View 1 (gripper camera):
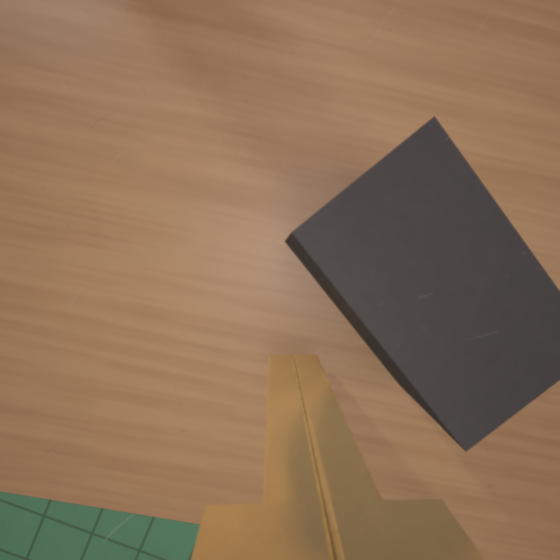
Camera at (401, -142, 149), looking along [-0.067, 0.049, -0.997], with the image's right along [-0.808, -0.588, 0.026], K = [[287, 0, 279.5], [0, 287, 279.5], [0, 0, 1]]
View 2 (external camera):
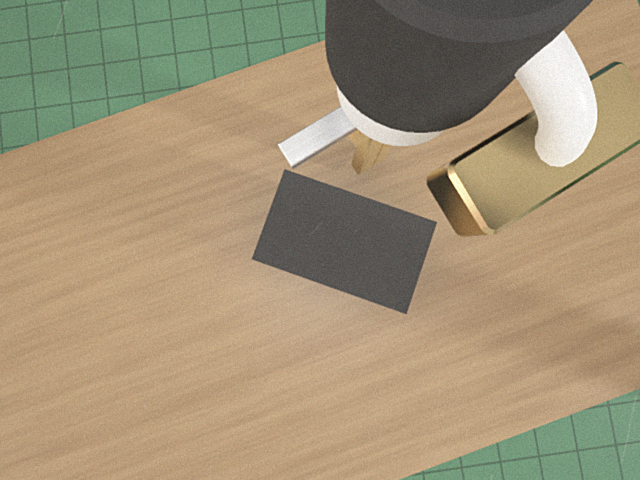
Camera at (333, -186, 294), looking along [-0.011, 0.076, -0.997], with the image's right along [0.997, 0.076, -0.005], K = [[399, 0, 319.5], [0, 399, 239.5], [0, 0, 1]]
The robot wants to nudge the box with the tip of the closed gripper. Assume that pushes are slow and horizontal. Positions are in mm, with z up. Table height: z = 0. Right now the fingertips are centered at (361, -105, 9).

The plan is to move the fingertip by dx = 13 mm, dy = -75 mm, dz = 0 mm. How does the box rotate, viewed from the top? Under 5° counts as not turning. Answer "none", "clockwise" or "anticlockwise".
clockwise

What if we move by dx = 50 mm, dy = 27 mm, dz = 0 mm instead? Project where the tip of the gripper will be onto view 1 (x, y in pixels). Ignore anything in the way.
(179, 351)

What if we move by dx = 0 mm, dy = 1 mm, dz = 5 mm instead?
(292, 369)

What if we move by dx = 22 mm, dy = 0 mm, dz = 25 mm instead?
(253, 355)
